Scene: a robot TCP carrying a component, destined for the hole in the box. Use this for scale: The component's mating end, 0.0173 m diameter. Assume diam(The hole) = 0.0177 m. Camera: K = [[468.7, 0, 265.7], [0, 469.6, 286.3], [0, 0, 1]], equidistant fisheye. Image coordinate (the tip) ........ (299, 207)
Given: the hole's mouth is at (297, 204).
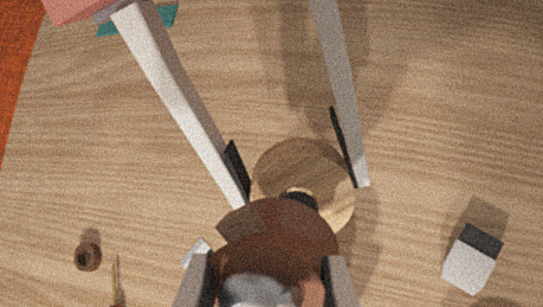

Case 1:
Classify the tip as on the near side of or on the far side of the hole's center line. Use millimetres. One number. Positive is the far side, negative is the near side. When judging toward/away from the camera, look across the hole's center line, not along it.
-5

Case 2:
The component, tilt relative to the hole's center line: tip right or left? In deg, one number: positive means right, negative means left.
16

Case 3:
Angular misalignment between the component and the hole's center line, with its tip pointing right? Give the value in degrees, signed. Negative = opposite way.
16
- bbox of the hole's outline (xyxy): [278, 187, 316, 219]
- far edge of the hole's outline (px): (298, 219)
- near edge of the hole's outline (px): (296, 187)
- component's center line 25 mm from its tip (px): (284, 241)
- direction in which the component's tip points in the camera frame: [0.28, -0.67, 0.69]
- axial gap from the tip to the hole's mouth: 11 mm
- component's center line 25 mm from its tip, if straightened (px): (302, 242)
